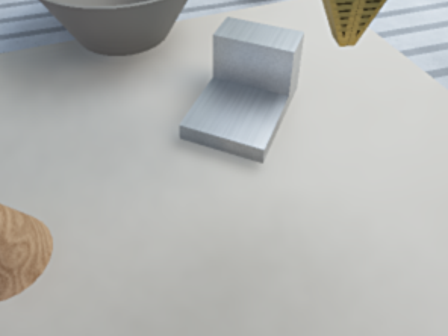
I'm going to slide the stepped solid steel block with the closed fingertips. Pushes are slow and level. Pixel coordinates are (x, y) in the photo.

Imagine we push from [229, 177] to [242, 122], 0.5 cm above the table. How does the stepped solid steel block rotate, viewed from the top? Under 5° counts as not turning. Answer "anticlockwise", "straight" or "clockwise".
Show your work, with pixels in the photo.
In the photo, it goes mostly up.
The center of mass is at [249, 79]. Projected to the push's height, it's at [249, 94].
The push's line passes through the center of mass.
Pushing up, through the center of mass, slides it with almost no turn.
Answer: straight
